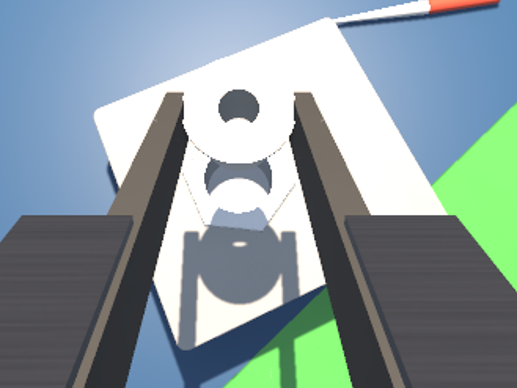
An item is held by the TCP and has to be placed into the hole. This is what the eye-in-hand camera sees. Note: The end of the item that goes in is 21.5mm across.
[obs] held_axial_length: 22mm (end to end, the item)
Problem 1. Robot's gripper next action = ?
It's lined up and straight, so slide it straight in.
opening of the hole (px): [238, 177]
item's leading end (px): [238, 134]
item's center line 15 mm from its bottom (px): [238, 117]
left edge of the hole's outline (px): [204, 177]
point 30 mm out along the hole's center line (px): [238, 157]
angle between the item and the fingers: 39 deg

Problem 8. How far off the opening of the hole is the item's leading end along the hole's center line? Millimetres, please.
Unclear when looking along the axis: roughly 45 to 65 mm. A side view would help.
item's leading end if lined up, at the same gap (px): [238, 140]
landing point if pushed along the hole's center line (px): [238, 173]
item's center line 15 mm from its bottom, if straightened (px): [238, 117]
